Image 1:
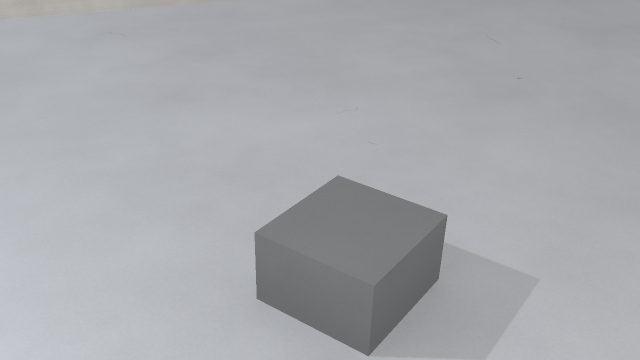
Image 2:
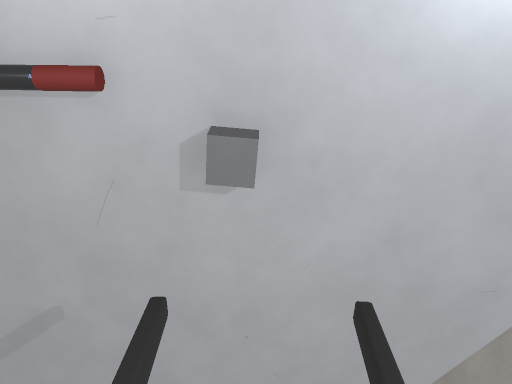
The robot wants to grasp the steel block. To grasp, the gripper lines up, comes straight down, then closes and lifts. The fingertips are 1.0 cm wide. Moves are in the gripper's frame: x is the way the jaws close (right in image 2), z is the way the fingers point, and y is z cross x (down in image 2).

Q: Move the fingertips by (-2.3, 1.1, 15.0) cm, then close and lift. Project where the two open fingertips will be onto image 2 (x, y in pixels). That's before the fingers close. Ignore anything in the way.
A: (185, 169) and (276, 171)

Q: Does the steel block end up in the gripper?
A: Yes.

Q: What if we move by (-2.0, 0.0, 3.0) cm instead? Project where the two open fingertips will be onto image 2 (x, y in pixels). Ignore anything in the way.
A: (137, 254) and (292, 258)

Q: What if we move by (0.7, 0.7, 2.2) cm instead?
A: (197, 281) and (357, 285)
